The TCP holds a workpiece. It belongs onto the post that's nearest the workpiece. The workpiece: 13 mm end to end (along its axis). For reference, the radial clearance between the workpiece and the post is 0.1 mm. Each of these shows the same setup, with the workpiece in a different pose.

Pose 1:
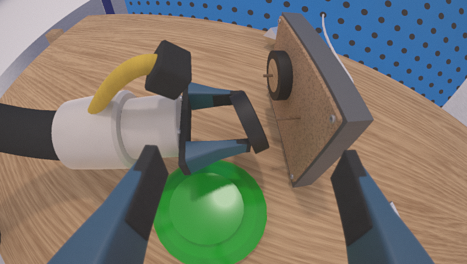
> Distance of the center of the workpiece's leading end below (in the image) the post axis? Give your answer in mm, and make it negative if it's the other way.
-1
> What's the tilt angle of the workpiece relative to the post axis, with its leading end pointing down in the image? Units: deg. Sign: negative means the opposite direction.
-20

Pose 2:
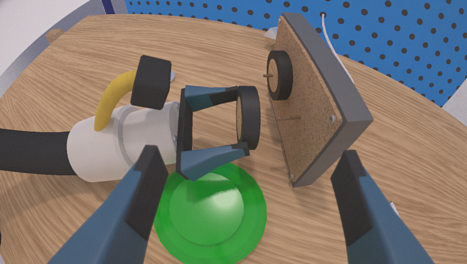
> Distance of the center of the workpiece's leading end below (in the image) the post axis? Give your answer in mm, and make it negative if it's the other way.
-2
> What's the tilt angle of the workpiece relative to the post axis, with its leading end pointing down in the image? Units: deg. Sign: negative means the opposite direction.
4

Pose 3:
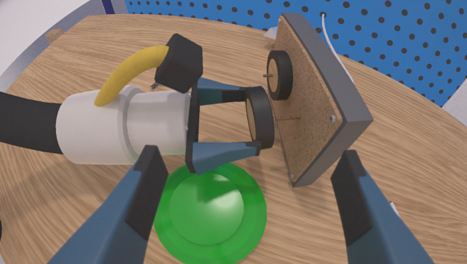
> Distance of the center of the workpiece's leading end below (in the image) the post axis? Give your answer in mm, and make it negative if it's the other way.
-2
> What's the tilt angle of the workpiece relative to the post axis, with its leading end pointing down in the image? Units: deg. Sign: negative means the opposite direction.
-5

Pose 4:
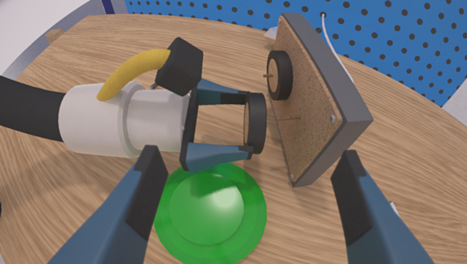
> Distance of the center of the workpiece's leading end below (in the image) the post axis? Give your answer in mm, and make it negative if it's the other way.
3
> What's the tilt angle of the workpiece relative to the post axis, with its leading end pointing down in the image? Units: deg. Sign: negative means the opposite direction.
6

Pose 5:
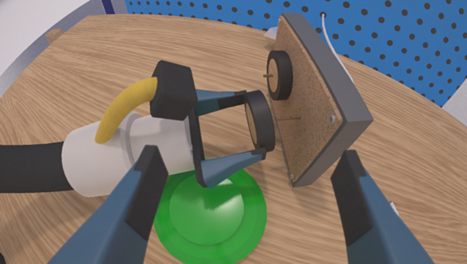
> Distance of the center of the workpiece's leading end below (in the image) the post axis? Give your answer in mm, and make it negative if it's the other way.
1
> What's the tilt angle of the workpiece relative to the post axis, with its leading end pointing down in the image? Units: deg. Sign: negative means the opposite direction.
-9

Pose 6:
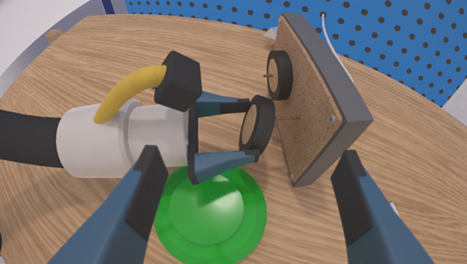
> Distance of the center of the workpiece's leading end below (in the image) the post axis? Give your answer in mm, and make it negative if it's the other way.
7
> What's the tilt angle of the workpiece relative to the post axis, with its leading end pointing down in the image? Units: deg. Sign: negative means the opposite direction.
19

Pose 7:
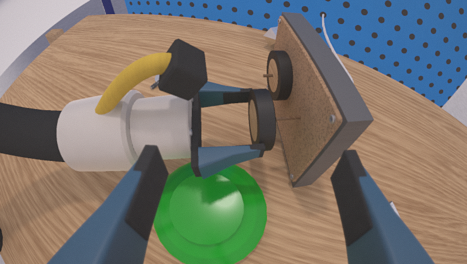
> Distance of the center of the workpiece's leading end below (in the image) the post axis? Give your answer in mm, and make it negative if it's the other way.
0
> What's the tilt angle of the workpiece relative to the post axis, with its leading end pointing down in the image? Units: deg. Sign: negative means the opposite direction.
0

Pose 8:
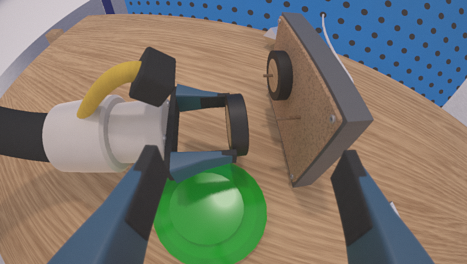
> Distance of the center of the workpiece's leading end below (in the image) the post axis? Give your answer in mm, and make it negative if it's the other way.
3
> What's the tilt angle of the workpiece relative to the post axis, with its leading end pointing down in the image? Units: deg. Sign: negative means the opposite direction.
-1
